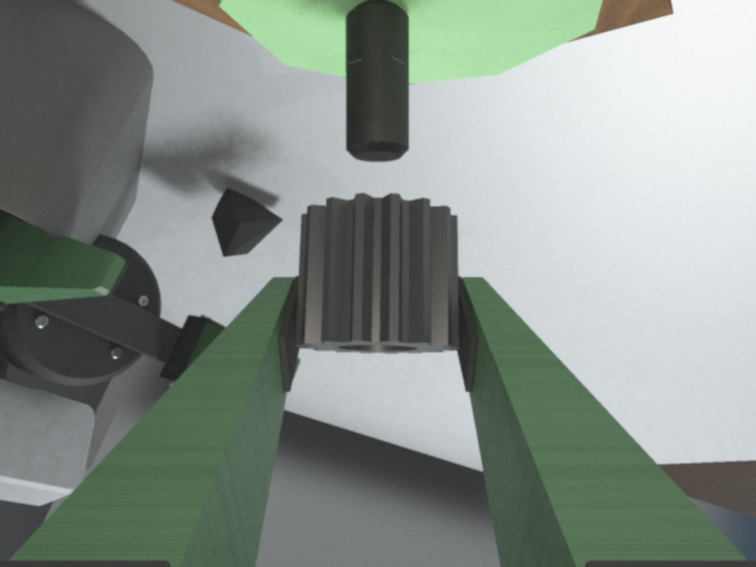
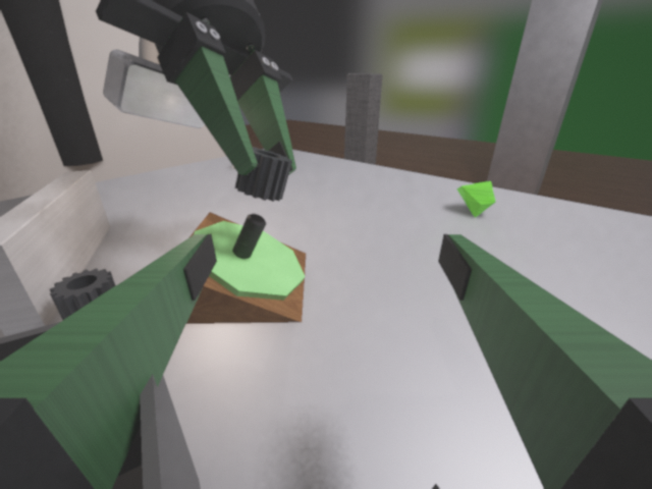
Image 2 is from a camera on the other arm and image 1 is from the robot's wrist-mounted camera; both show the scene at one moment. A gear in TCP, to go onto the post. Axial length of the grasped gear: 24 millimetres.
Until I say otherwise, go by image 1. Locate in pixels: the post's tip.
(377, 157)
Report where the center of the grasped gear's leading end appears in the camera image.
(379, 220)
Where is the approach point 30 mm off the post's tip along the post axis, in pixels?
(377, 308)
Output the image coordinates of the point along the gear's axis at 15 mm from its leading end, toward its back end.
(378, 300)
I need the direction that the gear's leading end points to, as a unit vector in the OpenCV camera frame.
[0.02, -0.98, 0.20]
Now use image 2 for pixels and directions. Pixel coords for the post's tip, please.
(257, 217)
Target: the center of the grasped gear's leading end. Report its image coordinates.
(259, 192)
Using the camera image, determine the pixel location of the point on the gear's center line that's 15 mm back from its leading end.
(264, 168)
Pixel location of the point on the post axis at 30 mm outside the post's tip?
(277, 174)
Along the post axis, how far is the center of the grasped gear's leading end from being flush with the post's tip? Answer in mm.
13 mm
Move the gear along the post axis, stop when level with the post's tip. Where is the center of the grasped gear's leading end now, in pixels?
(250, 211)
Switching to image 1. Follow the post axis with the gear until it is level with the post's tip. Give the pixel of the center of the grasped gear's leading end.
(379, 148)
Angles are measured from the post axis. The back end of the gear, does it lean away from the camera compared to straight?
No
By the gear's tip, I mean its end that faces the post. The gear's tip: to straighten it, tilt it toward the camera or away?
Toward, by 12°.
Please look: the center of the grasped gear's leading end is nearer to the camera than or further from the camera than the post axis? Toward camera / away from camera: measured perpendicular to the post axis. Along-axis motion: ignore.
nearer
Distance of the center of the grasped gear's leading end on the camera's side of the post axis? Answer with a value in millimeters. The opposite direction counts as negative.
7
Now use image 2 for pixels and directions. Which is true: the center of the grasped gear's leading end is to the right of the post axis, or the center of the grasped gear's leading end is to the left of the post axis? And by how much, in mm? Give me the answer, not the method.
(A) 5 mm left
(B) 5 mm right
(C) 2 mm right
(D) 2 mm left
A
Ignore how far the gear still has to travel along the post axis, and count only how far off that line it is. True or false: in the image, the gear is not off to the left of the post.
False
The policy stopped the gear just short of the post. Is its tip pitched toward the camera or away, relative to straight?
Its tip is pitched toward the camera.
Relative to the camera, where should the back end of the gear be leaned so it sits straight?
Toward the camera
